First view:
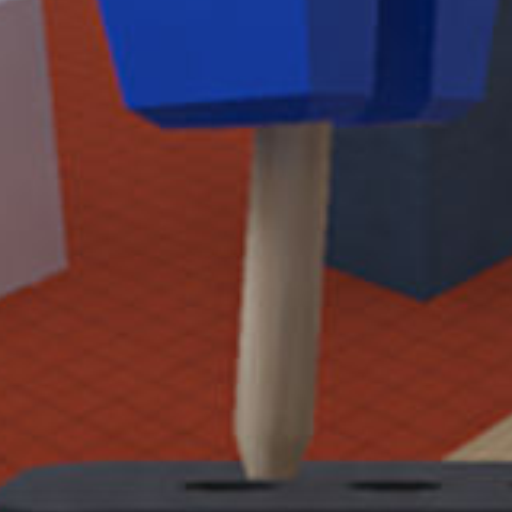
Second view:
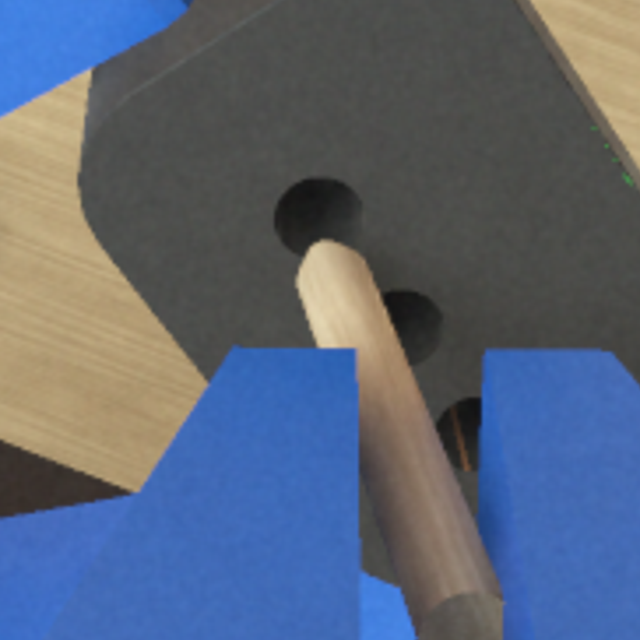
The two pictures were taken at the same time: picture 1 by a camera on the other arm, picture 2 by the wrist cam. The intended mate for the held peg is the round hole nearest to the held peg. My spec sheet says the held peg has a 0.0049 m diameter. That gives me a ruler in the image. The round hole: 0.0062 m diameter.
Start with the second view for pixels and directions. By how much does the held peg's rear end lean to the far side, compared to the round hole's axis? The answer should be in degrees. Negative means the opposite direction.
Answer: 1

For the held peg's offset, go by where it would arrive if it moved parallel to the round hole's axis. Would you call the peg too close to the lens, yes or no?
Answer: No

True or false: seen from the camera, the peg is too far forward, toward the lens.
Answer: False

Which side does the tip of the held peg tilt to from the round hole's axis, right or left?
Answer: Left
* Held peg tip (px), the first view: (270, 479)
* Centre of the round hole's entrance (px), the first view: (229, 485)
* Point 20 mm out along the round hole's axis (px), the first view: (229, 165)
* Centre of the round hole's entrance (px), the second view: (319, 218)
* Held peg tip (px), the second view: (325, 259)
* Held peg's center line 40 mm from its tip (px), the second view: (462, 620)
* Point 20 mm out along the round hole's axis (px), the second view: (339, 366)
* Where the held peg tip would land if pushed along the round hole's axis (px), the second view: (325, 255)
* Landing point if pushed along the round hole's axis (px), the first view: (270, 487)
